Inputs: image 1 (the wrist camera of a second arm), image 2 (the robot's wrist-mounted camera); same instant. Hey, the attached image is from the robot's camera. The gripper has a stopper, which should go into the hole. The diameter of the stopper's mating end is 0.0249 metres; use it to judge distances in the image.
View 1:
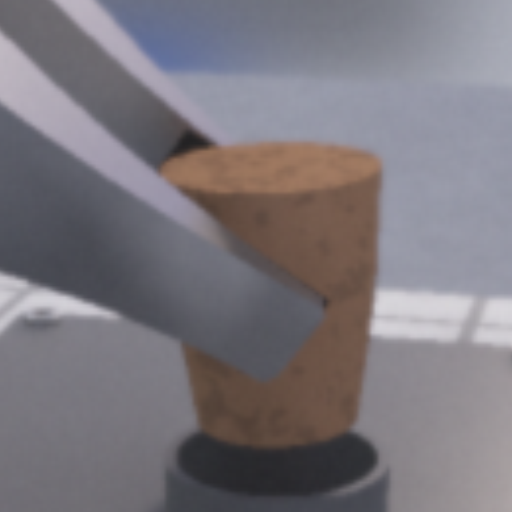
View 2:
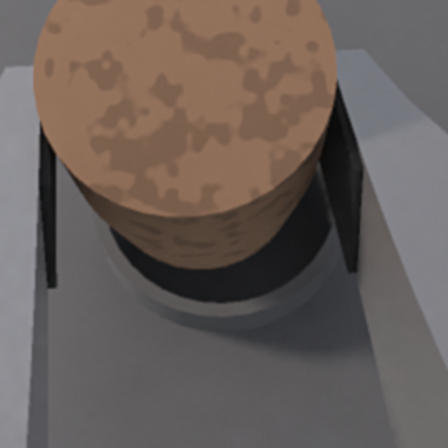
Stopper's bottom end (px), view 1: [277, 416]
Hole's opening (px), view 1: [276, 455]
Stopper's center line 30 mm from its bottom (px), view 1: [270, 180]
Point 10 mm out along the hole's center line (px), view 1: [277, 380]
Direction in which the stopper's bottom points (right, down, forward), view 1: [0.05, 0.92, 0.40]
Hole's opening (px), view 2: [219, 189]
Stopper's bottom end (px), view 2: [200, 176]
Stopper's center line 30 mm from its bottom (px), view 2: [184, 77]
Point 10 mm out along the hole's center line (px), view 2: [216, 158]
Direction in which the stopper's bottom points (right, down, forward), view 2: [0.11, 0.32, 0.94]
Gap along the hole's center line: 4.5 mm
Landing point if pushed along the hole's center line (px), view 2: [202, 190]
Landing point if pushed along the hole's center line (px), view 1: [276, 449]
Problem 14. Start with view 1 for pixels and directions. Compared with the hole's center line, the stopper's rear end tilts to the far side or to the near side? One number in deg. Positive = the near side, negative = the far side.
0
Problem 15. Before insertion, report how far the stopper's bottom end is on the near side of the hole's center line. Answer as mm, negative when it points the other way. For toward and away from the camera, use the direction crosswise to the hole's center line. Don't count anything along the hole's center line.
-1.9
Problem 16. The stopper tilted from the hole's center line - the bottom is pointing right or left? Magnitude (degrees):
Right, 2°
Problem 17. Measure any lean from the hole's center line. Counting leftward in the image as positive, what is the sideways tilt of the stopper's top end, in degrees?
2°
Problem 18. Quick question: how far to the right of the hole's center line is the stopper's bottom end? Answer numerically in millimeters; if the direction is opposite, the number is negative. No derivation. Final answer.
0.0
